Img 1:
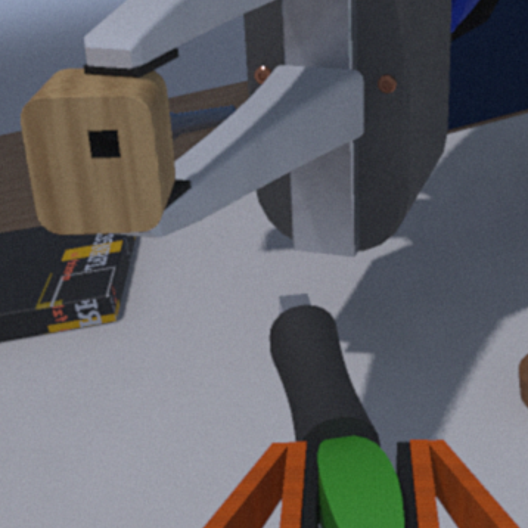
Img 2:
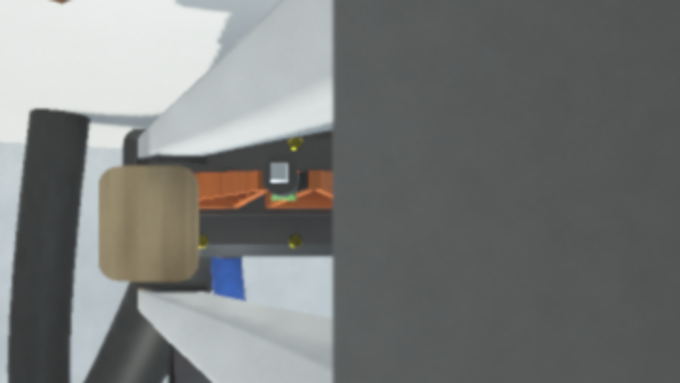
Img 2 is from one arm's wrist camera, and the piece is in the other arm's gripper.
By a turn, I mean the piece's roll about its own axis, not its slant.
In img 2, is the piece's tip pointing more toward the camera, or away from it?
Toward
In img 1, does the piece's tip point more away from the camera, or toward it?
Away
